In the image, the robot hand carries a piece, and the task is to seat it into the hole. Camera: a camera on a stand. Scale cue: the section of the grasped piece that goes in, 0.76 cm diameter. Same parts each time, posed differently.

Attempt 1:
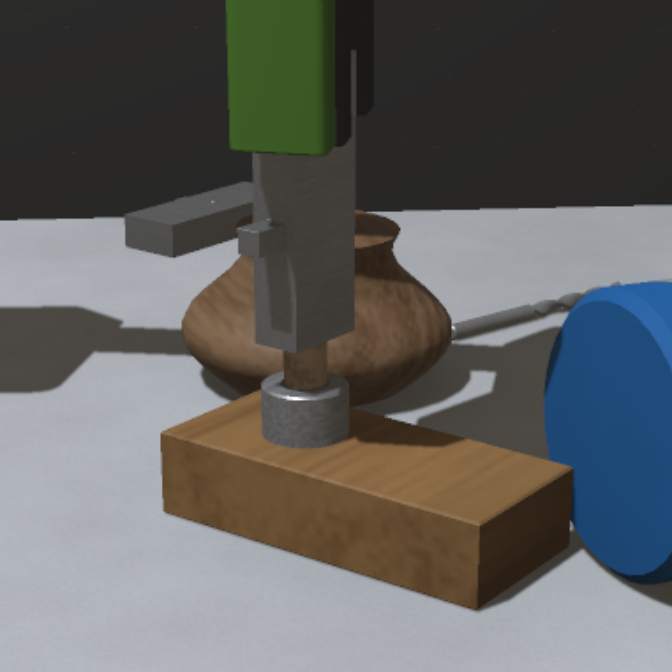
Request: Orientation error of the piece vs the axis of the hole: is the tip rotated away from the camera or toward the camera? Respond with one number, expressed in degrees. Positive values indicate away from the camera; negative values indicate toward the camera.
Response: 0
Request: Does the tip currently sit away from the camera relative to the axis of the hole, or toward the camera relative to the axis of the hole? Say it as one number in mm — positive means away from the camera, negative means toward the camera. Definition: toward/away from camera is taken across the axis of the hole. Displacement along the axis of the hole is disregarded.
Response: 0.3
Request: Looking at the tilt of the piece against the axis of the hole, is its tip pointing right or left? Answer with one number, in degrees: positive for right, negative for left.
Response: 0
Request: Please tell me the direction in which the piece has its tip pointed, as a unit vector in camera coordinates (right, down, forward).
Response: [-0.06, 0.92, 0.38]
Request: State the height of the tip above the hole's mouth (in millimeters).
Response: 0.2 mm

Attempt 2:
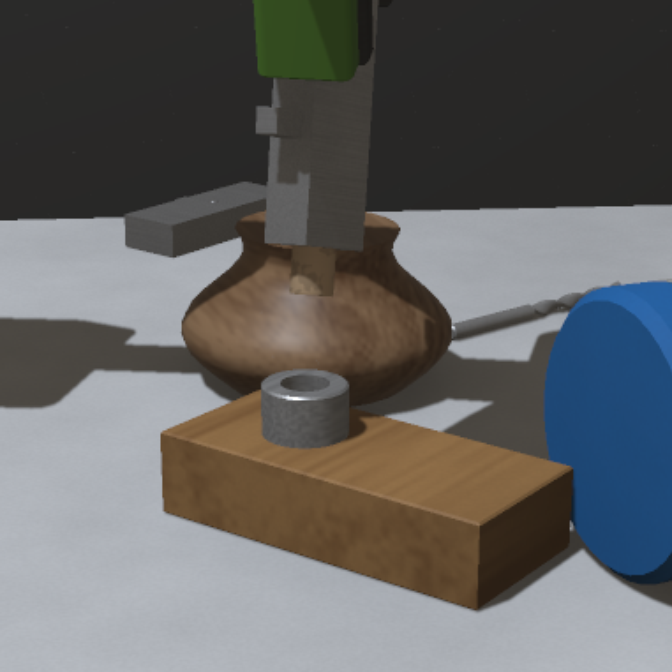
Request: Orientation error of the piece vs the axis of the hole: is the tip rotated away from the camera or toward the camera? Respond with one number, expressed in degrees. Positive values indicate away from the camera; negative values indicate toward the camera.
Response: -17
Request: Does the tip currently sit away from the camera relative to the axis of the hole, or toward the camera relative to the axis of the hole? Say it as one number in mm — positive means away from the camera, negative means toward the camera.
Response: 2.4
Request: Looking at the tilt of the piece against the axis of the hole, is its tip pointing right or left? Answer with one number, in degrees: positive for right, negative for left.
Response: -4
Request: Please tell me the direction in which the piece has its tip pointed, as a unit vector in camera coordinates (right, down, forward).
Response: [-0.07, 0.99, 0.08]
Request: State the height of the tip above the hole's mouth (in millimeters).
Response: 15.4 mm

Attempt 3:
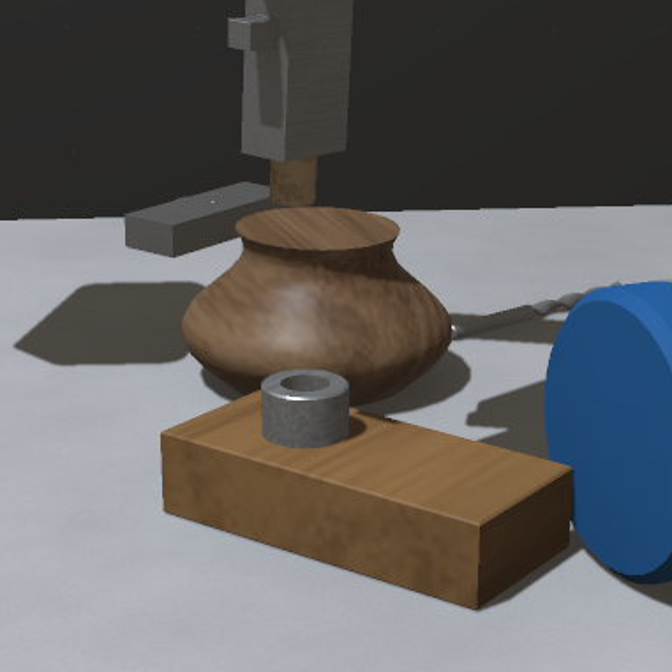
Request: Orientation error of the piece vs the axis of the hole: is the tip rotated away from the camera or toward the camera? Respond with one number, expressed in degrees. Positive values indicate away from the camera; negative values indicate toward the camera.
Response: -1
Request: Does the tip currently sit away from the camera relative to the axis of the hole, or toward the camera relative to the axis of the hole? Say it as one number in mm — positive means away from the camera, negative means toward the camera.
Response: -3.2
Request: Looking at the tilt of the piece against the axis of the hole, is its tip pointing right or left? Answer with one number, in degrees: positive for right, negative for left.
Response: -3
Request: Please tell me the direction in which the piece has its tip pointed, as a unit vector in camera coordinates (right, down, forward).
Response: [-0.10, 0.93, 0.35]
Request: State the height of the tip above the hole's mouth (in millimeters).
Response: 33.5 mm
